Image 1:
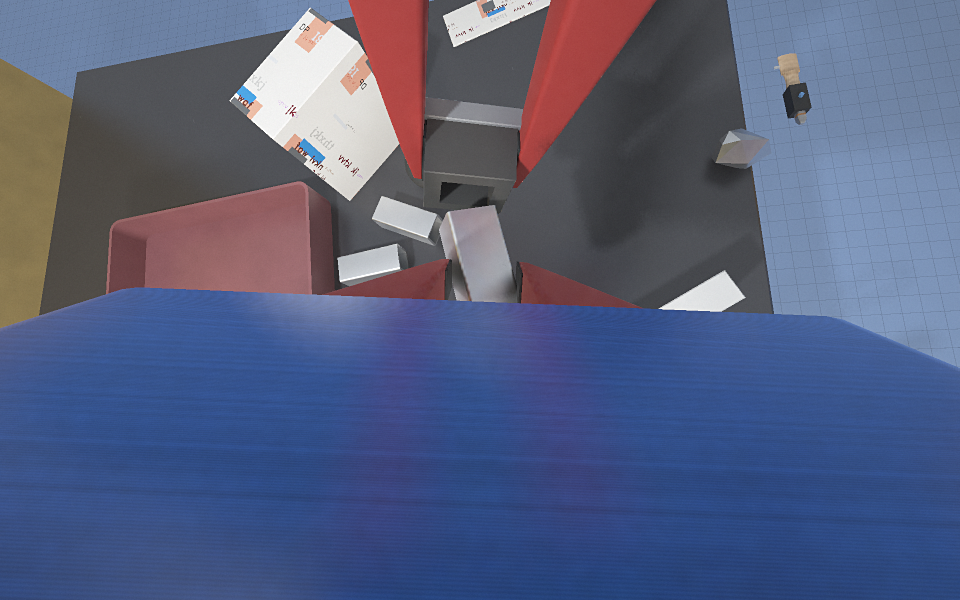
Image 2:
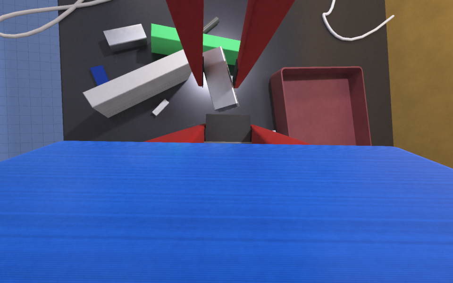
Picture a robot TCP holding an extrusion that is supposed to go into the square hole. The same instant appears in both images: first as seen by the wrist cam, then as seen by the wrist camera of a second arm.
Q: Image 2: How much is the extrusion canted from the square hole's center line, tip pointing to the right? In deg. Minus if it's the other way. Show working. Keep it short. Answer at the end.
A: Tip at (227, 108)
30 mm back along its center line: (217, 74)
If it were straight, that would be at (228, 73)
The difference has a component of 10.1 px to the left
At about 1.17 px/mm, that's 10.1 / 1.17 = 8.6 mm
Its rear end leans asin(8.6 / 30) = 17° that way, so its tip points to the right
=> 17
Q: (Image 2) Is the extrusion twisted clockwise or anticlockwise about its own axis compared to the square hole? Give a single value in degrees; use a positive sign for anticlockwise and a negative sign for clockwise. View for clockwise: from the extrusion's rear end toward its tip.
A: -7
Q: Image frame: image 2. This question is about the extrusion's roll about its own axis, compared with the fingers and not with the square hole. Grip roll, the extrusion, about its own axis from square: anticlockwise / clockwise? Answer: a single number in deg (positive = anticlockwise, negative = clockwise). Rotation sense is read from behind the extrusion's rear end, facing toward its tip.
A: -15
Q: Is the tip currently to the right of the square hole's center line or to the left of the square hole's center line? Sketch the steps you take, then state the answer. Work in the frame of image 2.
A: Tip at (227, 108), square hole at (228, 117)
Gap along the axis ≈ 8.4 mm
Pushed straight in, it lands at (227, 117)
Its miss has a component of 1.0 px to the left
Scale that way ≈ 1.18 px/mm
Offset = 1.0 / 1.18 = 0.8 mm
=> Left
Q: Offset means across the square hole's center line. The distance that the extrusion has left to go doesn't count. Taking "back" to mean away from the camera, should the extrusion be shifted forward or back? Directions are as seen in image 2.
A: forward
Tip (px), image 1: (466, 218)
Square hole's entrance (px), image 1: (465, 195)
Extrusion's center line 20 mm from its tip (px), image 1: (478, 265)
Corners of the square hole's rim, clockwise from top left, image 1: (441, 181), (495, 186), (487, 207), (439, 202)
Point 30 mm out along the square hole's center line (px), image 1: (462, 267)
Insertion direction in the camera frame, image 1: [0.04, -0.98, 0.18]
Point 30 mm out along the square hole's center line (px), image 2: (228, 81)
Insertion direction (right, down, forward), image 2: [-0.02, 1.00, -0.03]
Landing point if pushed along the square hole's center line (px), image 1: (467, 198)
